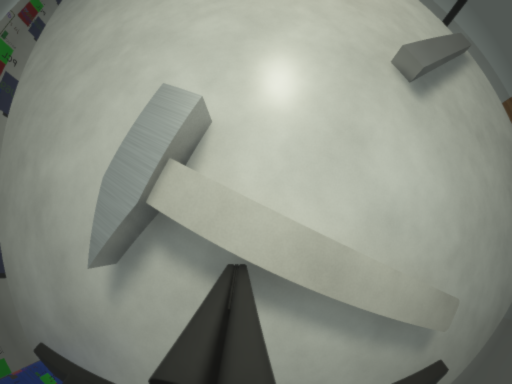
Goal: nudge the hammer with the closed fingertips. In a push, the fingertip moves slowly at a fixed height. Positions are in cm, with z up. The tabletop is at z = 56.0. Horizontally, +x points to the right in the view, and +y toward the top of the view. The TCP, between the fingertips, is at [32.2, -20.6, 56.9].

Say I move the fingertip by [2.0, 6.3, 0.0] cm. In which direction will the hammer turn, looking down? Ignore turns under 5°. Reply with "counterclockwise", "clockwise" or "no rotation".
counterclockwise

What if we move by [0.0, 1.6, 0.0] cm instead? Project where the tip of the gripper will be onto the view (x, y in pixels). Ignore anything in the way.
[237, 247]

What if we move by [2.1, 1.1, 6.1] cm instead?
[301, 288]
